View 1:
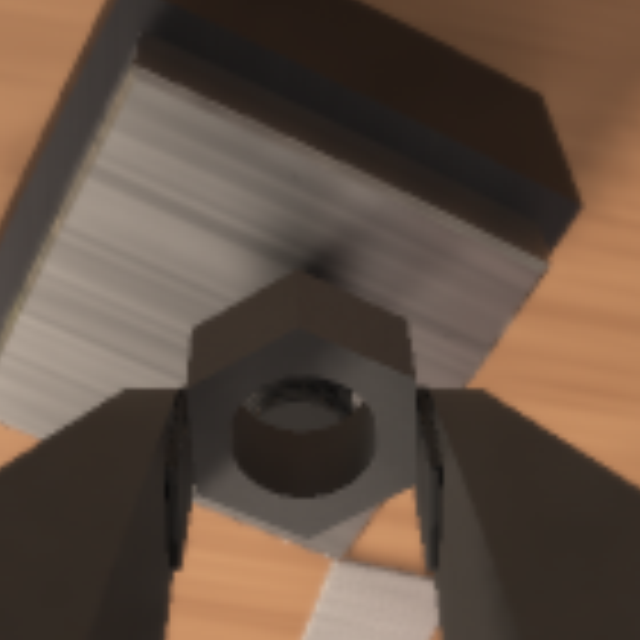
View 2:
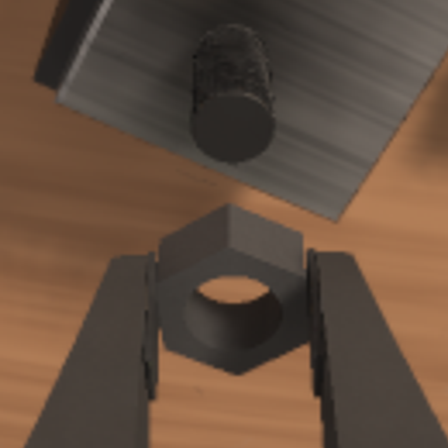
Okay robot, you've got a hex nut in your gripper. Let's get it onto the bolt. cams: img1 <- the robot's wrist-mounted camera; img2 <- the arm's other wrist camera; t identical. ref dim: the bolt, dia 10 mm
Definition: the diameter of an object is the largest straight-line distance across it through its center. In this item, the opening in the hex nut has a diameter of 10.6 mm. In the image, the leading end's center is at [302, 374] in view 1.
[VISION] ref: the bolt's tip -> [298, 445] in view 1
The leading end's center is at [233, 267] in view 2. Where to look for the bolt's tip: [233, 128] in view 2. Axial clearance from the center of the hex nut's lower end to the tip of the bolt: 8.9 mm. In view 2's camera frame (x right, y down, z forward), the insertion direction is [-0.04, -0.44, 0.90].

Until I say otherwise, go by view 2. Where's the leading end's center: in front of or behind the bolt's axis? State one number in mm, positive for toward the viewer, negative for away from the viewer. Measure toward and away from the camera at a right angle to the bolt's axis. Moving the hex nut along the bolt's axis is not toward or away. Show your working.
View 2: leading end at [233, 267], bolt at [233, 128]
View 1: leading end at [302, 374], bolt at [298, 445]
Let g be the gap along the axis, d the offset away from view 2's camera, and s the offset to the right in view 2
s ≈ -0.4 mm
In view 2 it looks 15.9 mm out along the axis: 0.5 g + 0.87 d = 15.9
In view 1 it looks -5.4 mm out along the axis: 0.59 g - 0.81 d + 0.01 s = -5.4
Solving: g = 8.9 mm, d = 13.2 mm
So: -13.2
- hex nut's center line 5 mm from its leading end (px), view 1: [302, 411]
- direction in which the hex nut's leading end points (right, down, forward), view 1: [-0.01, -0.55, 0.84]
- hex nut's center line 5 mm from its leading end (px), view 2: [233, 294]
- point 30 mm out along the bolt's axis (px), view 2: [237, 290]
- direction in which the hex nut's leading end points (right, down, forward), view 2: [-0.02, -0.44, 0.90]
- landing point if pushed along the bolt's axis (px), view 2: [232, 223]
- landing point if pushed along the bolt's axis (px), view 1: [302, 313]
